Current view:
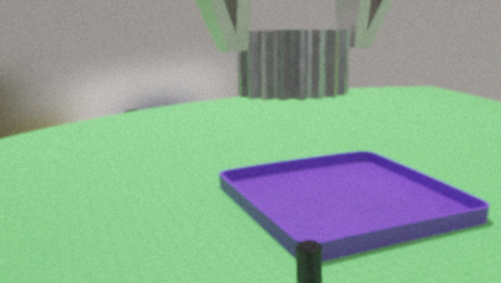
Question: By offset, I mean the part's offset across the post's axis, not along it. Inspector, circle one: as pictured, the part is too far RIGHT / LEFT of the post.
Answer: Left
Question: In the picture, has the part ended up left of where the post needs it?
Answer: Yes
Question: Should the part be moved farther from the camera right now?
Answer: Yes
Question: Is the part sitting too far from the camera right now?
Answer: No
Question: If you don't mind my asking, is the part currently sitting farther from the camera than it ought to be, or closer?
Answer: closer
